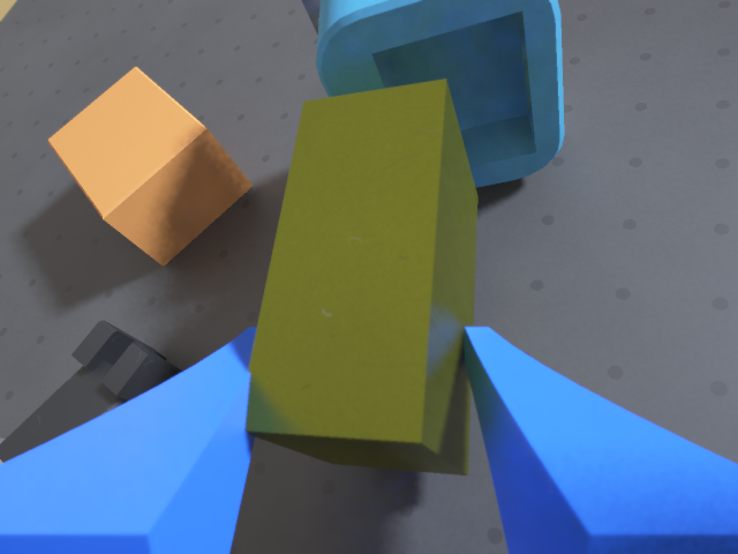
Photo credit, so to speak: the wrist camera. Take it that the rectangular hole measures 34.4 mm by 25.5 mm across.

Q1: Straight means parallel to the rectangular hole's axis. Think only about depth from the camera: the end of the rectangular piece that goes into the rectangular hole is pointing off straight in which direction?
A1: Toward the camera
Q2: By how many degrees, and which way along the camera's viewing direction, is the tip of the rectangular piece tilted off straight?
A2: 5° toward the camera
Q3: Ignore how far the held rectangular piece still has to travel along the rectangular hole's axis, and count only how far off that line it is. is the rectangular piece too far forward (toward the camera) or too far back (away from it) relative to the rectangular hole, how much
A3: too far back, 2 mm
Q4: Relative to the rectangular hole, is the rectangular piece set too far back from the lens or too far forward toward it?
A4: Too far back from the lens, 2 mm.
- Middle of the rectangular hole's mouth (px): (462, 108)
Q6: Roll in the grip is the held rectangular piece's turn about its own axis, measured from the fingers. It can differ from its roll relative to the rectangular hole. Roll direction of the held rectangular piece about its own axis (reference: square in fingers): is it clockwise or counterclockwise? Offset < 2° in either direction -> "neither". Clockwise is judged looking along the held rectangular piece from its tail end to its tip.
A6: Counterclockwise
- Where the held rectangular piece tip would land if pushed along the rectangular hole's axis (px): (398, 122)
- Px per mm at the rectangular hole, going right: 5.3
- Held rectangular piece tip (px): (399, 153)
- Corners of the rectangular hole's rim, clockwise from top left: (371, 53), (522, 10), (536, 152), (419, 177)
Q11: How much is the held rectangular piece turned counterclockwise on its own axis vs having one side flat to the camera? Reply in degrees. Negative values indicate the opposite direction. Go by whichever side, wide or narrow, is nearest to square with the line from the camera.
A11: 19
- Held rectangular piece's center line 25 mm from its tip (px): (386, 271)
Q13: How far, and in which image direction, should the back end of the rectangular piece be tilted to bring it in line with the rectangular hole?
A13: 7° to the right
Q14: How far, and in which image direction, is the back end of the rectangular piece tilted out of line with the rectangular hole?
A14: 7° to the left
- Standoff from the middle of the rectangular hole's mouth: 8 mm
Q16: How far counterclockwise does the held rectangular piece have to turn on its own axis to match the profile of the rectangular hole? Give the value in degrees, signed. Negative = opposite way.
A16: 0
